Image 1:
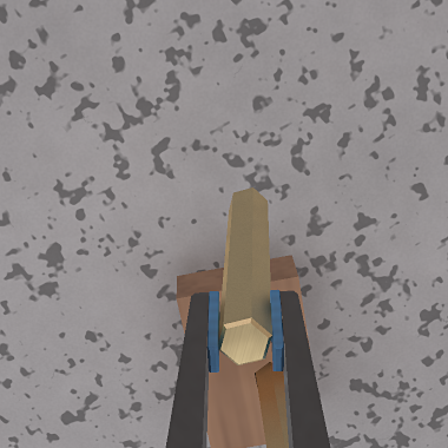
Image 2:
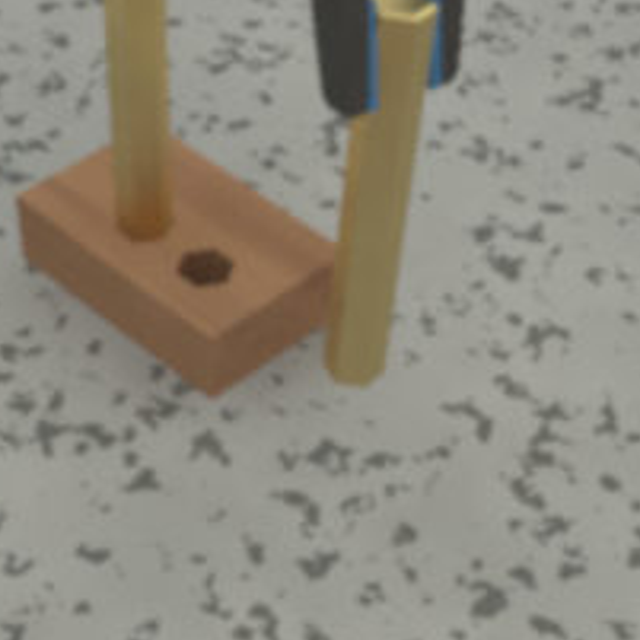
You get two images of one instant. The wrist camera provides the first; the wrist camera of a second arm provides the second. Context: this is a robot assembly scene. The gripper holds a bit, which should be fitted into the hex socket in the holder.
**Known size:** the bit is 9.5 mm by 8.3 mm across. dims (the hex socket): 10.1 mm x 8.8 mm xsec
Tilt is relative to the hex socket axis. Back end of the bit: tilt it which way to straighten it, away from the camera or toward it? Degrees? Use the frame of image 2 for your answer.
Toward the camera, 4°
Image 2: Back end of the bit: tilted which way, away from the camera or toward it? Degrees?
Away from the camera, 4°
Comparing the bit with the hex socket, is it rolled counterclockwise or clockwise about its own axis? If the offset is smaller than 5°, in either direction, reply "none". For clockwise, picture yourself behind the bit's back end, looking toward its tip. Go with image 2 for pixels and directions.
clockwise
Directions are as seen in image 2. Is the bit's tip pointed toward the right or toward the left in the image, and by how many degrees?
Toward the left, 2°
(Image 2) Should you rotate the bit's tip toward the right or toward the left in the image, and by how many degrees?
Toward the right, 2°
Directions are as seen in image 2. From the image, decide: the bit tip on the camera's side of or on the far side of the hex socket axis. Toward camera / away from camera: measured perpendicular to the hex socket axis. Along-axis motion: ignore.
camera's side
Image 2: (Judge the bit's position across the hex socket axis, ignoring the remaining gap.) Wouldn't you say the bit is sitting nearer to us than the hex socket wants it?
Yes
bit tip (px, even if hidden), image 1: (248, 205)
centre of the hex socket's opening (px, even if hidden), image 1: (263, 329)
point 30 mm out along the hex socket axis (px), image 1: (275, 394)
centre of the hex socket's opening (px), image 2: (205, 267)
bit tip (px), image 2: (352, 371)
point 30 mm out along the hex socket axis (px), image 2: (204, 115)
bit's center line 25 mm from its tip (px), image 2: (370, 237)
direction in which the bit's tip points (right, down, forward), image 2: [-0.09, 0.71, 0.70]
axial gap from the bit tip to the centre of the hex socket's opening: 2.3 mm
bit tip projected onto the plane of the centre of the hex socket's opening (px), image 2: (351, 382)
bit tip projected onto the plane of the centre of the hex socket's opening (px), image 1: (247, 201)
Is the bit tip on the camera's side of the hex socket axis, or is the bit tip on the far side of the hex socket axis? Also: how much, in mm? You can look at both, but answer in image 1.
34.7 mm to the camera's side
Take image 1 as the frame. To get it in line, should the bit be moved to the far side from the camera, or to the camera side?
To the far side from the camera, 34.7 mm.
